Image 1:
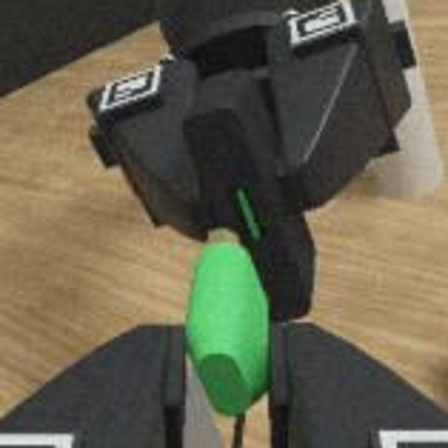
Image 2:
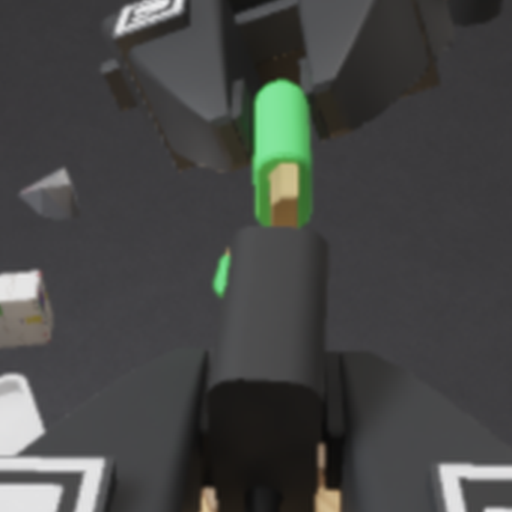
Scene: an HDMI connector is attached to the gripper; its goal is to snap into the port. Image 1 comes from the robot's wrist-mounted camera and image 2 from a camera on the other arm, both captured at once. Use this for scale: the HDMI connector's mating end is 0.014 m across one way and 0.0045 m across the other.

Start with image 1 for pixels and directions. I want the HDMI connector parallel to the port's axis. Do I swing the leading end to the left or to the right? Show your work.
Leading end at x=233, y=260
30 mm back along its center line: x=226, y=356
If it were straight, that would be at x=209, y=355
The difference has a component of 16.9 px to the right
At about 6.73 px/mm, that's 16.9 / 6.73 = 2.5 mm
Its tail end leans asin(2.5 / 30) = 5° that way, so its leading end points to the left
Answer: Right

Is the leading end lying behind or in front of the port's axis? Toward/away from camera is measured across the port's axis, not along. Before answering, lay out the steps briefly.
Image 1: leading end at x=233, y=260, port at x=247, y=215
Image 2: leading end at x=284, y=229, port at x=277, y=343
Let g be the gap along the axis, d the offset away from image 1's camera, and s the offset to the right in image 1
s ≈ -0.4 mm
In image 1 it looks 8.5 mm out along the axis: 0.43 g + 0.9 d = 8.5
In image 2 it looks 18.8 mm out along the axis: 0.77 g - 0.52 d - 0.38 s = 18.8
Solving: g = 23.1 mm, d = -1.6 mm
Answer: In front

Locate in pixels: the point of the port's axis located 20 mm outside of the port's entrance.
x=236, y=261

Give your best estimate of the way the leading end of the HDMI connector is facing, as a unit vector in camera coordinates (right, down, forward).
[0.02, -0.40, 0.92]

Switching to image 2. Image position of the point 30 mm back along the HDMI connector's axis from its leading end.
x=281, y=126

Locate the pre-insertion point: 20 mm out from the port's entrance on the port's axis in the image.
x=286, y=249

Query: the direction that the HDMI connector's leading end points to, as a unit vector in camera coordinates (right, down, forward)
[0.00, 0.66, -0.75]

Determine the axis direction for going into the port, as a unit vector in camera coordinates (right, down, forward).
[-0.07, 0.68, -0.73]

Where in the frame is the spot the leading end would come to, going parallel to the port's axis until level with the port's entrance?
x=273, y=335

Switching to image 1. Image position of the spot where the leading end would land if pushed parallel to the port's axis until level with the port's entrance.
x=247, y=208

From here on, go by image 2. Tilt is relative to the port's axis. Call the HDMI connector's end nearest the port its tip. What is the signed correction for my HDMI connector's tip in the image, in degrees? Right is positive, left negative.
-4°

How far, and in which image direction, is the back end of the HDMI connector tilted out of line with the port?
4° to the left

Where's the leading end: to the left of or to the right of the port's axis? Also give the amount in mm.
Left, 0.6 mm
